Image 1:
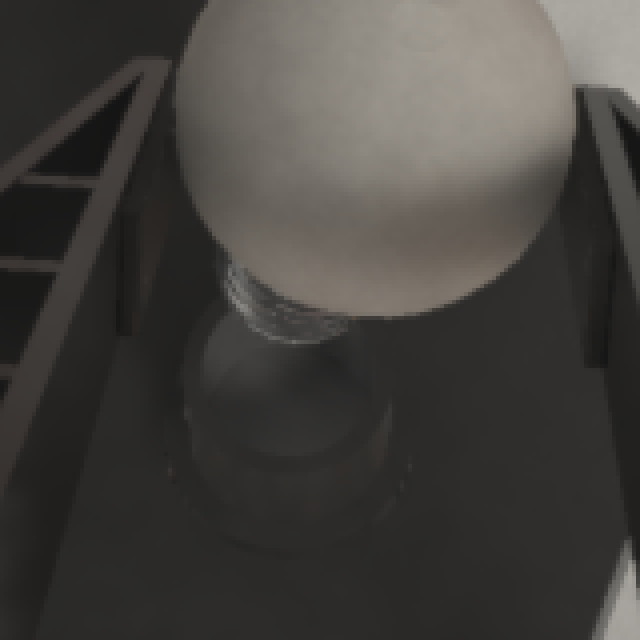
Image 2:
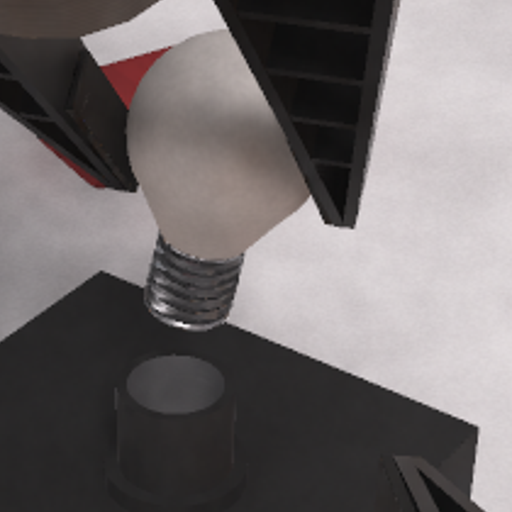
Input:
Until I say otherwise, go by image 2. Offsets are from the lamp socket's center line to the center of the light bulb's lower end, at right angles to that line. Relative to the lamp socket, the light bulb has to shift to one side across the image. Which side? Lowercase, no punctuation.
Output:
left
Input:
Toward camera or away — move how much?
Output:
3.8 mm toward the camera.
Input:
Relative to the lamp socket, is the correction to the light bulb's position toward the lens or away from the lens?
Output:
Toward the lens
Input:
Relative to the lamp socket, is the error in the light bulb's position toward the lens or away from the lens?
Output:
Away from the lens
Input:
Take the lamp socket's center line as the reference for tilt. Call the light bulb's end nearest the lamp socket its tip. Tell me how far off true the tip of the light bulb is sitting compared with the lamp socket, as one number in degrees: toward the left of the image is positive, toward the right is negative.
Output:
11°
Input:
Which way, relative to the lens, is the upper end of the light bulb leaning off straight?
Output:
Toward the lens
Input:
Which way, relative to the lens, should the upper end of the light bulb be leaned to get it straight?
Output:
Away from the lens
